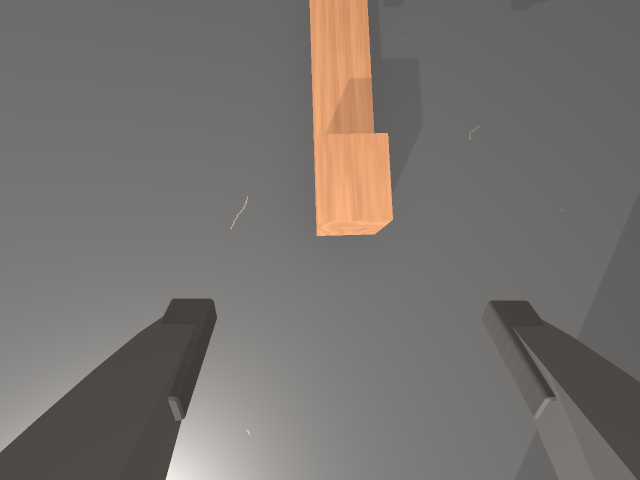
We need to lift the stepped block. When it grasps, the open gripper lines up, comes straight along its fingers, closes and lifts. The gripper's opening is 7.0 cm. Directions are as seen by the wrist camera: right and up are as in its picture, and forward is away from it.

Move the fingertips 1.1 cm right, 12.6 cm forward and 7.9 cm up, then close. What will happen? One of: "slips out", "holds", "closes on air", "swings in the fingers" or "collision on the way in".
holds
